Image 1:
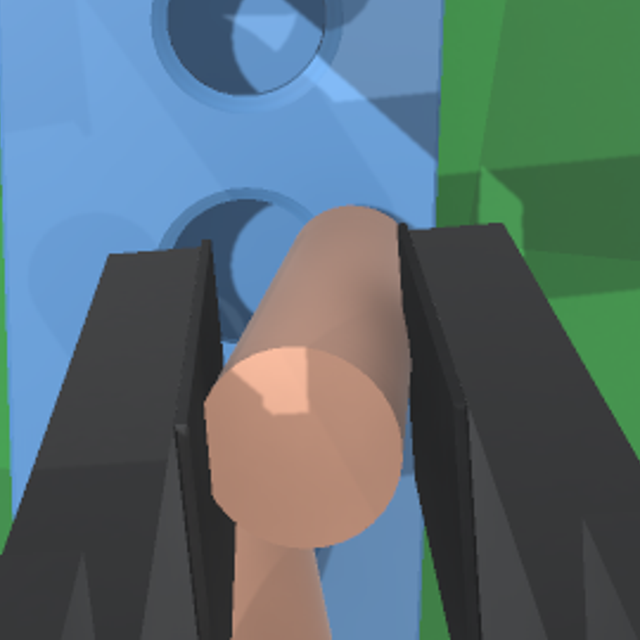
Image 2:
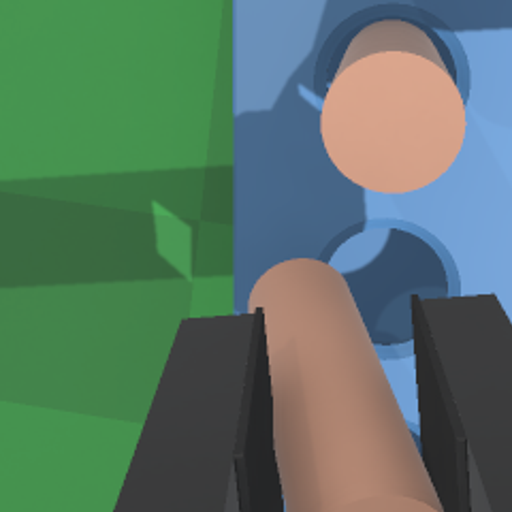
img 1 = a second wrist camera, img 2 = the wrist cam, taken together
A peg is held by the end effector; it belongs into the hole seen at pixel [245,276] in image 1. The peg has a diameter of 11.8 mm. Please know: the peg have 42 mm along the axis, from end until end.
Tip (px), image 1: (353, 270)
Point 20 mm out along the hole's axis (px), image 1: (261, 371)
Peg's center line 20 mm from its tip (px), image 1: (333, 334)
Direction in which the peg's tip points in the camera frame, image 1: [0.17, -0.08, 0.98]
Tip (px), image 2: (300, 306)
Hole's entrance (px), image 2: (385, 290)
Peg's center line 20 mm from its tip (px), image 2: (329, 401)
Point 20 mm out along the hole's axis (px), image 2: (384, 359)
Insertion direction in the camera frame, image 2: [0.11, -0.21, 0.97]
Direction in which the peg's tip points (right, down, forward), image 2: [-0.12, -0.32, 0.94]
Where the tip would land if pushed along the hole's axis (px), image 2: (301, 298)
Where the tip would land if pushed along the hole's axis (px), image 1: (349, 260)
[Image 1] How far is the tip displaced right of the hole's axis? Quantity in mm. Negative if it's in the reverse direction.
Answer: +10
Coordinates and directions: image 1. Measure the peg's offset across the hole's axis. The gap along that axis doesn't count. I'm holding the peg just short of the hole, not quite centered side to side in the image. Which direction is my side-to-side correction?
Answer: Leftward.
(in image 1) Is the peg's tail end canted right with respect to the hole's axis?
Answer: No
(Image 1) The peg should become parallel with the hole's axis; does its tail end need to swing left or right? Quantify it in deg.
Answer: Right, 10.5 degrees
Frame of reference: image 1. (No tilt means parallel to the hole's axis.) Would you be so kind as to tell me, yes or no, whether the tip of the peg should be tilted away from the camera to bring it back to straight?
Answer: No
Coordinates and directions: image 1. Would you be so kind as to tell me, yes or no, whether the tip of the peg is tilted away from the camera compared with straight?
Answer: Yes
